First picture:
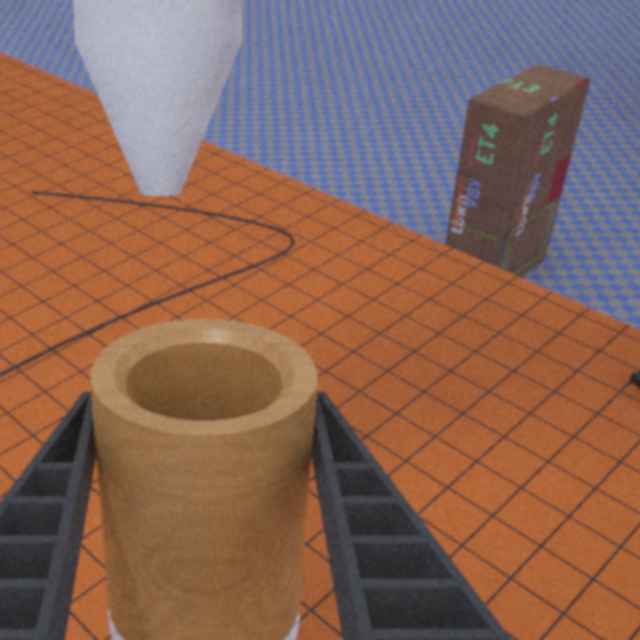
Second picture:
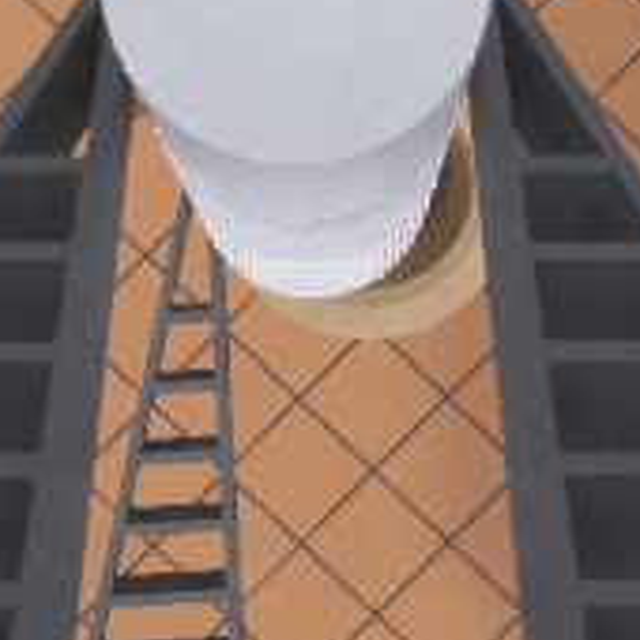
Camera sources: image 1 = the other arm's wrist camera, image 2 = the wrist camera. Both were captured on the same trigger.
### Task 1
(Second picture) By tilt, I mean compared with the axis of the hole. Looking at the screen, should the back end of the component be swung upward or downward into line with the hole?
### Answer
downward

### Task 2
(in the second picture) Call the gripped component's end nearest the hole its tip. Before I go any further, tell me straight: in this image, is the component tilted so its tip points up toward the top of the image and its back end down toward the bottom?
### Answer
No

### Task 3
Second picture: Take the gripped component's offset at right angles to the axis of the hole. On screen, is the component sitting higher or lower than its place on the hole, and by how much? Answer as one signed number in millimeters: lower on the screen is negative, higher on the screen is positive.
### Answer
-1 mm

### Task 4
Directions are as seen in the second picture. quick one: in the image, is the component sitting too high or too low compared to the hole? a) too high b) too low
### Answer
b

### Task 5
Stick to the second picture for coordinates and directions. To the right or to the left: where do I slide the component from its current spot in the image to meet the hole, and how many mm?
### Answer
To the right, 7 mm
